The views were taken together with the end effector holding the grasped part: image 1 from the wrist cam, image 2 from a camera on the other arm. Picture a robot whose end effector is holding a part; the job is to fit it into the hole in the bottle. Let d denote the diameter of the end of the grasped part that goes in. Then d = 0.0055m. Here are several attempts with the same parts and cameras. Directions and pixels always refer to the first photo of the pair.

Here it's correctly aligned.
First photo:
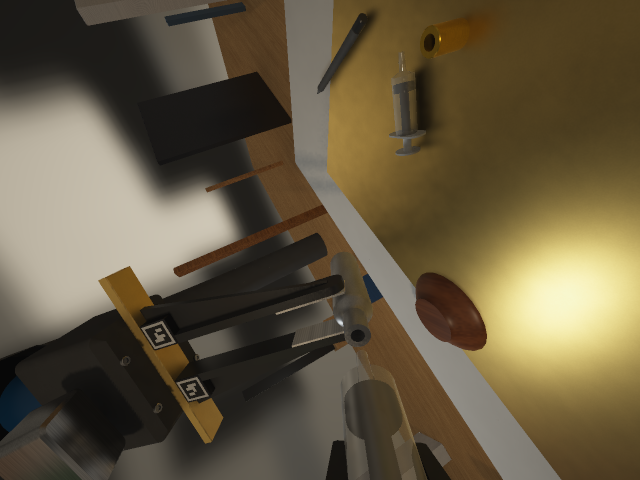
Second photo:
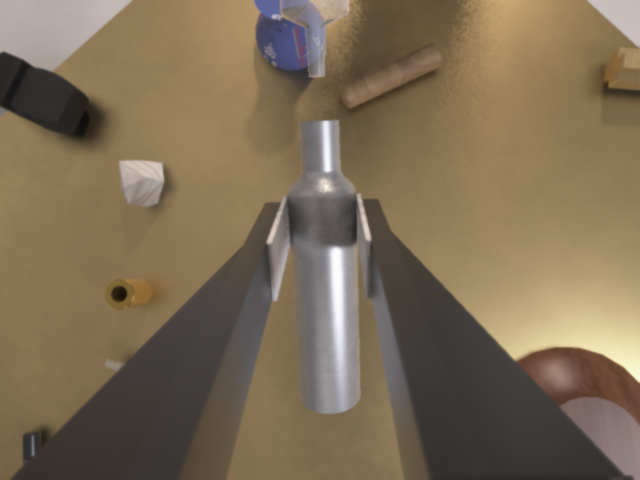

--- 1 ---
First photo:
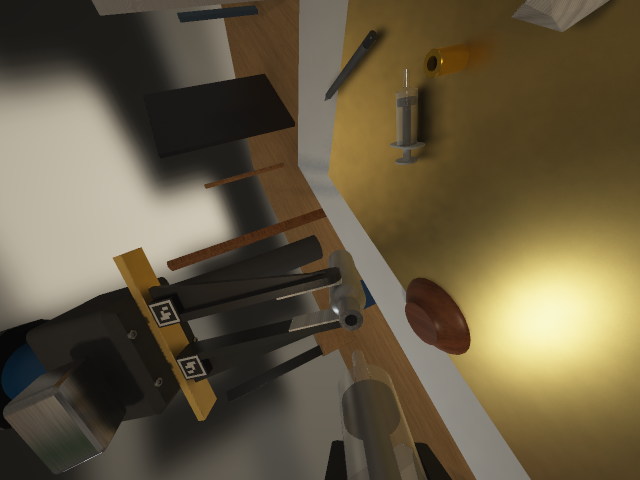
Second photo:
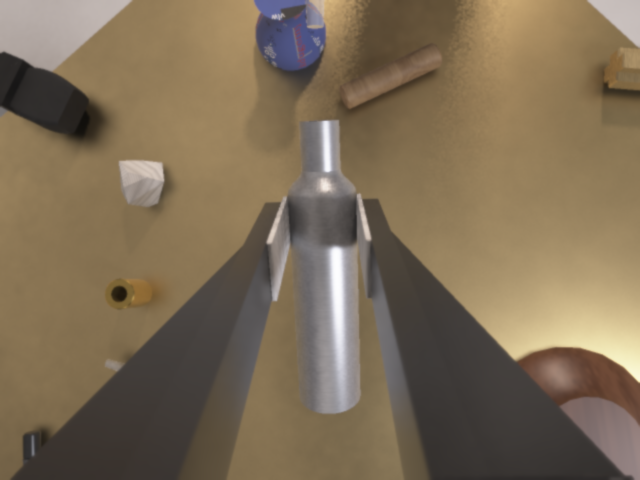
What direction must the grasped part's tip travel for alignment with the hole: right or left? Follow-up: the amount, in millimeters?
0.0 mm
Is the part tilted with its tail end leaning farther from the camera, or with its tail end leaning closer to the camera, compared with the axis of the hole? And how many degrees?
farther, 1.6°
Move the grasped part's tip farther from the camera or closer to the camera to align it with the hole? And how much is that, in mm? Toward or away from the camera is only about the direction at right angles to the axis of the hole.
0.0 mm
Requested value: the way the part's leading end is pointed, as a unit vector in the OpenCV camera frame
[-0.01, -0.26, 0.97]

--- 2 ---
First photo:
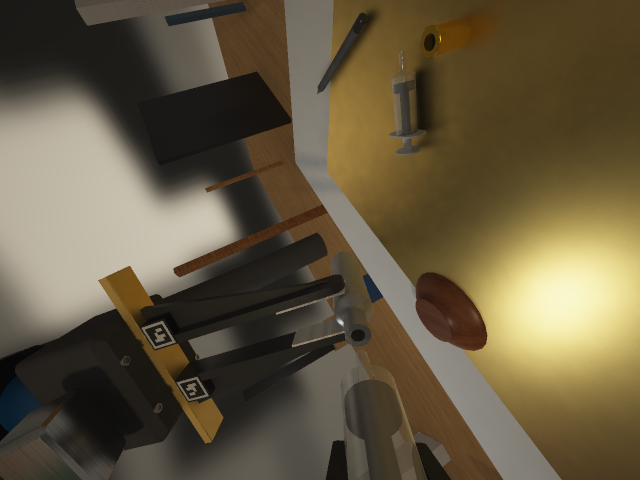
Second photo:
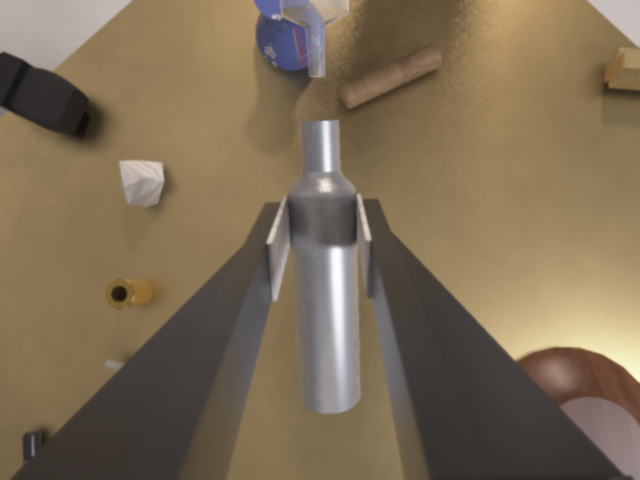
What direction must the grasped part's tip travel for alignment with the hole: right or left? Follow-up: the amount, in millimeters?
right, 0.2 mm
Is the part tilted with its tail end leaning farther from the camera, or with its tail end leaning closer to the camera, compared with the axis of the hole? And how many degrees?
0.0°
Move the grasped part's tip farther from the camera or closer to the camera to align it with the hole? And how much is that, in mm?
closer, 0.1 mm
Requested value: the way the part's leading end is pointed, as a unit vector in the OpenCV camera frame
[0.02, -0.26, 0.97]
